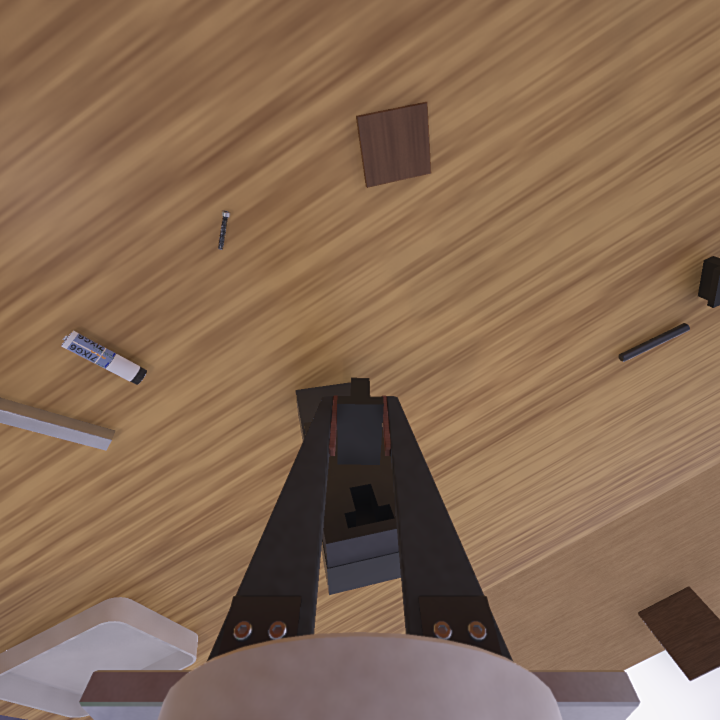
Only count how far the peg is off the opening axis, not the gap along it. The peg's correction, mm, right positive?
3.2 mm
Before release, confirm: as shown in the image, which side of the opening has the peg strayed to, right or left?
Left
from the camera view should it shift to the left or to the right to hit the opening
to the right
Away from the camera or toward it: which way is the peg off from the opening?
away
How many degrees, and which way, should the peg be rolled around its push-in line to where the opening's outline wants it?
14° counterclockwise.
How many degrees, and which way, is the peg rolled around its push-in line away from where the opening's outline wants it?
14° clockwise.
